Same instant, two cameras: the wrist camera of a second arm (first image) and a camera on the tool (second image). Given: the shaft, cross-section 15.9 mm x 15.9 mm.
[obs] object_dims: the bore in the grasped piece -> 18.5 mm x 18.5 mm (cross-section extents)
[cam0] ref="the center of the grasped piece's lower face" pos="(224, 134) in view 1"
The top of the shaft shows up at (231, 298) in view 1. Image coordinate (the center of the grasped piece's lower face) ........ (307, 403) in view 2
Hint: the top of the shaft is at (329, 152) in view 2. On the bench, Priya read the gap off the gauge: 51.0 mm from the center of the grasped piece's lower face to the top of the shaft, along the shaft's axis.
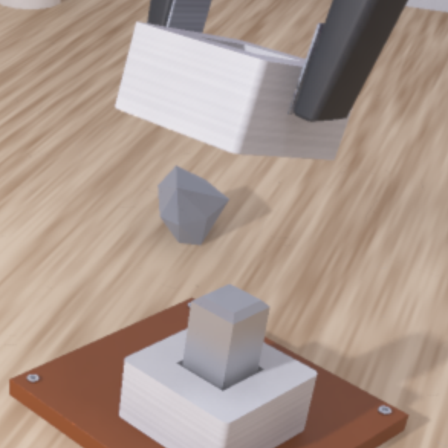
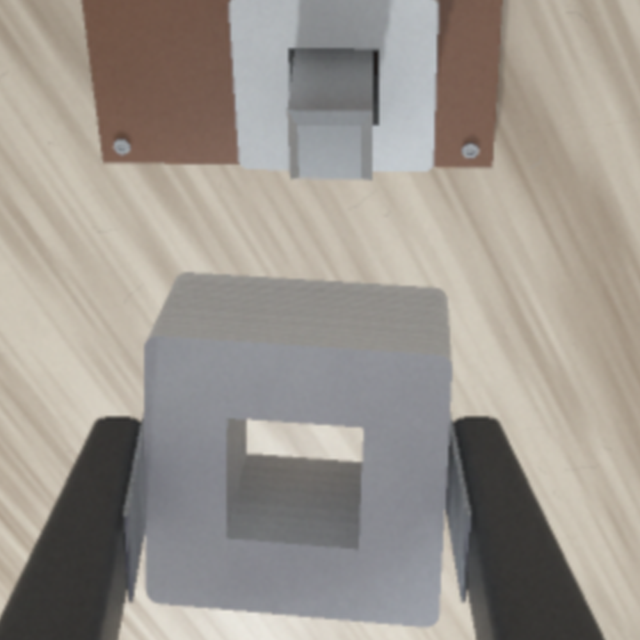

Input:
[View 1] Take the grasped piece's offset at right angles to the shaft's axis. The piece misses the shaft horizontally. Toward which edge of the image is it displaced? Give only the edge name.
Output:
left
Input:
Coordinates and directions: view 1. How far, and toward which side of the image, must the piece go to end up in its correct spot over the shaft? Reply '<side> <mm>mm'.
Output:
right 8.6mm
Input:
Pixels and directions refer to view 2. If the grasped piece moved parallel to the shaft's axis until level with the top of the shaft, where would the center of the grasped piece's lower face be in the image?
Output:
(322, 203)
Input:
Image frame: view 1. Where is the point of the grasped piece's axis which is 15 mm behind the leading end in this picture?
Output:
(242, 73)
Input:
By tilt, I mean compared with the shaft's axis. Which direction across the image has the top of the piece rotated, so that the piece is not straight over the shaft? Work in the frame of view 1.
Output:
Right
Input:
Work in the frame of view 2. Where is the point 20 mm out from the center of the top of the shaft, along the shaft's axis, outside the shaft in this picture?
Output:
(325, 217)
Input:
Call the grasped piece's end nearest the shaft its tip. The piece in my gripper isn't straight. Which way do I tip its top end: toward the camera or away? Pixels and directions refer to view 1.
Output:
Toward the camera.
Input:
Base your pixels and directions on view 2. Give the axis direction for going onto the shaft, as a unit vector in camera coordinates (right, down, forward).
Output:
[0.07, -0.47, 0.88]
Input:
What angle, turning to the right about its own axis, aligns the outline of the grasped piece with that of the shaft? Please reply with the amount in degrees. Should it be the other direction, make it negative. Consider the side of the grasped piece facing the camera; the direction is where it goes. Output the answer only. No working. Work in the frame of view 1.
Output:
2
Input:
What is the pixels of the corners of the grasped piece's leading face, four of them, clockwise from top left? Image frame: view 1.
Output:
(111, 107), (215, 117), (337, 161), (235, 154)
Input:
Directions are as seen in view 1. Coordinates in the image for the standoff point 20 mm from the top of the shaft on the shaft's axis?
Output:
(242, 234)
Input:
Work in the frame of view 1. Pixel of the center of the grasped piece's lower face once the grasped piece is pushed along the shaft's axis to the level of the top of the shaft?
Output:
(198, 308)
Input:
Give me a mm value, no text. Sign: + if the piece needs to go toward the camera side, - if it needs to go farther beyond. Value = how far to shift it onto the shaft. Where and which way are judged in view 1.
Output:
-8.6
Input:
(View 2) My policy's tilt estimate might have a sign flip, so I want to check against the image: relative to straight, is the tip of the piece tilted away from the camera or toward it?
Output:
The tip is tilted away from the camera.
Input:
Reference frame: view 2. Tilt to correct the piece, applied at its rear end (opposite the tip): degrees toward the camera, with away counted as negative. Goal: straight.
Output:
-16°
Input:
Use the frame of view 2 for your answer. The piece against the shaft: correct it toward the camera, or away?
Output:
toward the camera
